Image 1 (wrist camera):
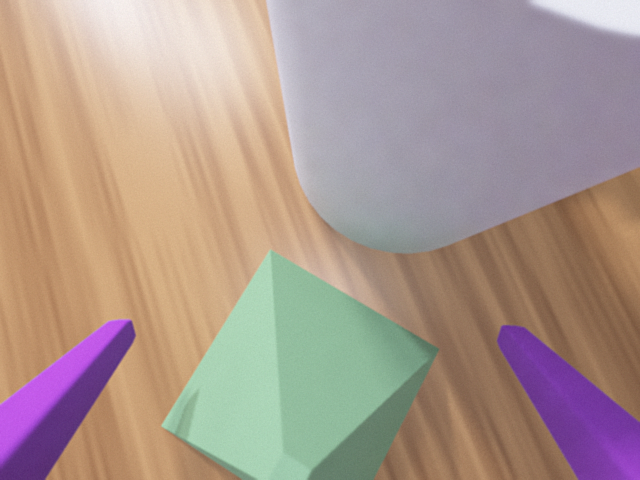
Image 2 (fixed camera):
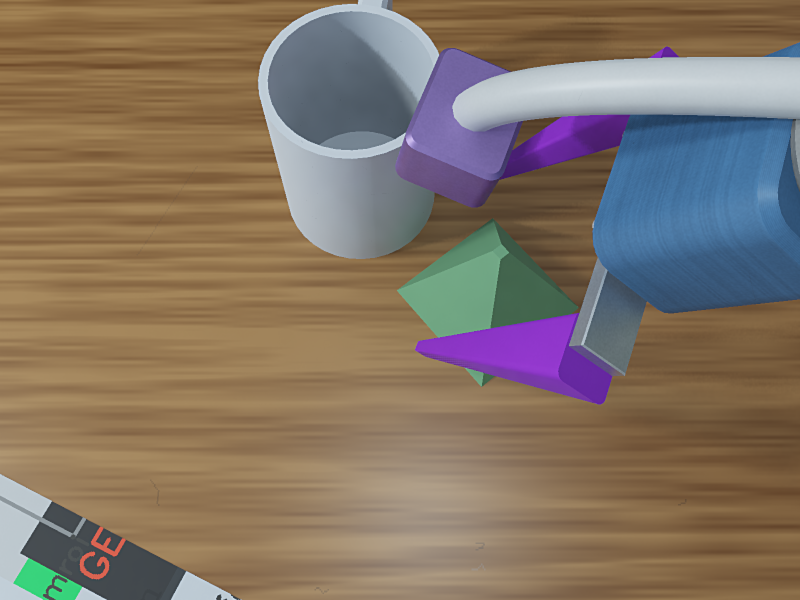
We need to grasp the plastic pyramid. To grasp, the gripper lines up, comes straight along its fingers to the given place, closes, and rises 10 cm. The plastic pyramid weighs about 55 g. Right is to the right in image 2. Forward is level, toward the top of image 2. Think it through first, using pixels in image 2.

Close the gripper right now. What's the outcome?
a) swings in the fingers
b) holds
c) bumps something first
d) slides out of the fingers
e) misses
Open fingertips: [422, 344] and [488, 178]
Their height above the table: 23 mm
Way in: clear.
The fingers overlap it by 34 mm from their tips.
They meet a corner or a slope.
That's too steep for friction to hold.
Answer: d
